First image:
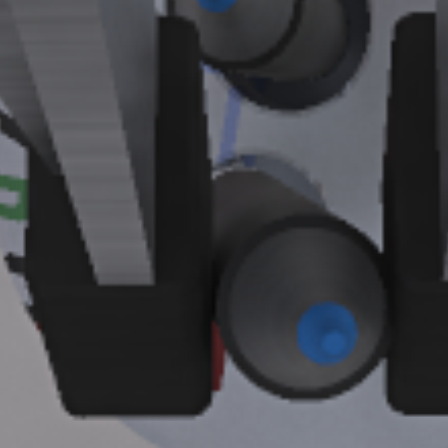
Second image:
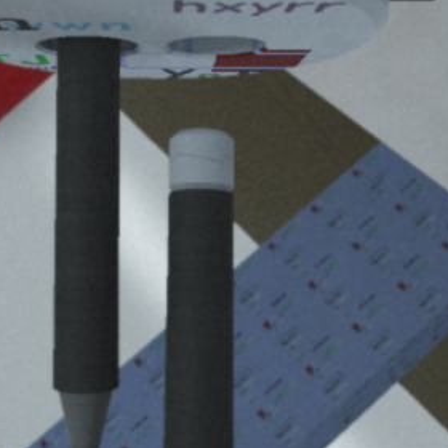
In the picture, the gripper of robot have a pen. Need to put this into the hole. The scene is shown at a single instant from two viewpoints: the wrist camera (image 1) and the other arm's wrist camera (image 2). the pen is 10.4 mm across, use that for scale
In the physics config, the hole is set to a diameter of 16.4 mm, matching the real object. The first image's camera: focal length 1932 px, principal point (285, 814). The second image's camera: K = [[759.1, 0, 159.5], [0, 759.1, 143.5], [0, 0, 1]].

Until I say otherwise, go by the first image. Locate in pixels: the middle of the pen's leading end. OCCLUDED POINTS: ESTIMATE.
(238, 221)
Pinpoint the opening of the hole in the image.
(253, 238)
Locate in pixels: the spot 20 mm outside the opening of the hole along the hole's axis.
(234, 252)
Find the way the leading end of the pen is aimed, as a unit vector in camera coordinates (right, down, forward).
[-0.07, -0.35, 0.94]
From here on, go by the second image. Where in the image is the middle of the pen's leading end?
(201, 135)
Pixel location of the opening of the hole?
(215, 48)
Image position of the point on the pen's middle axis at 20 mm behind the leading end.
(200, 258)
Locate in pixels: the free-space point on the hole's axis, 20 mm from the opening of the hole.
(216, 169)
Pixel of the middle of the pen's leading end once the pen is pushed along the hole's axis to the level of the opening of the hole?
(201, 48)
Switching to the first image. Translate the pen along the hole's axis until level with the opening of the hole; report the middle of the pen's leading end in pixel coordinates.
(252, 213)
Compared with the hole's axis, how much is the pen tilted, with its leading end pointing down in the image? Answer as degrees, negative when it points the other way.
0
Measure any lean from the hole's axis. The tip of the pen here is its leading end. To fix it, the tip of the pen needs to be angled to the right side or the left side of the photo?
It needs to be angled to the right side.
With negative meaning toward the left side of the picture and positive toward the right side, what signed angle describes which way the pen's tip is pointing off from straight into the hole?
-8°
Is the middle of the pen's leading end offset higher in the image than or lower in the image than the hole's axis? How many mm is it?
higher, 2.4 mm
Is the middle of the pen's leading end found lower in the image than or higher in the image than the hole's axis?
higher
